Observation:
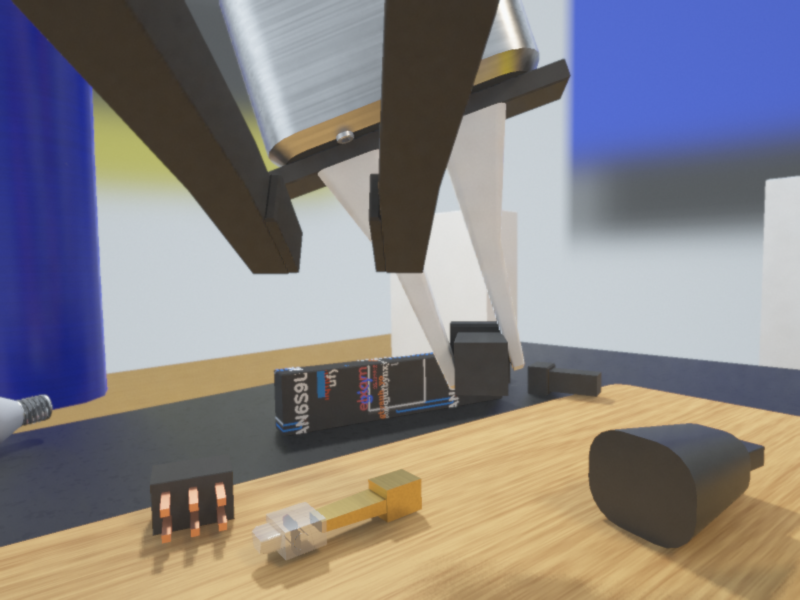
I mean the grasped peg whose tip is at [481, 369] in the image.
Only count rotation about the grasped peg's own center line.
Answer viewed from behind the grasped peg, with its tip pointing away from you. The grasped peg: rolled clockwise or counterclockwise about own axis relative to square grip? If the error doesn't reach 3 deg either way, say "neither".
counterclockwise
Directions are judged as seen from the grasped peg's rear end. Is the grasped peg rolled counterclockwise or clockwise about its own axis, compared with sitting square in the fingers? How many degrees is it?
counterclockwise, 18 deg
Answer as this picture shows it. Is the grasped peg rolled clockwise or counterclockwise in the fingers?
clockwise
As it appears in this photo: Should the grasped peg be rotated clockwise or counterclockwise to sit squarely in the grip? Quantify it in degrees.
counterclockwise, 18 deg
